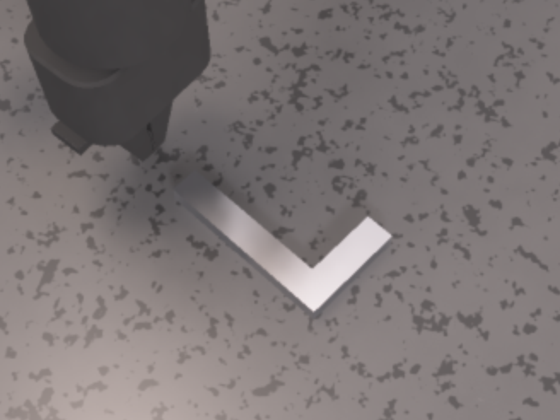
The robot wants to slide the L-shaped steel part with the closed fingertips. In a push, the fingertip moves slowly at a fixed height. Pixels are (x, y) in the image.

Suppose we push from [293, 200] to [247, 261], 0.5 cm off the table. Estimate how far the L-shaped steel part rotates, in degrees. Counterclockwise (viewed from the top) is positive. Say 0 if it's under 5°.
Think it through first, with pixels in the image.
In the image, it goes mostly down.
The center of mass is at [281, 246].
The push's line passes left of the center of mass.
Pushing down, left of the center of mass, turns it counterclockwise.
Answer: 23
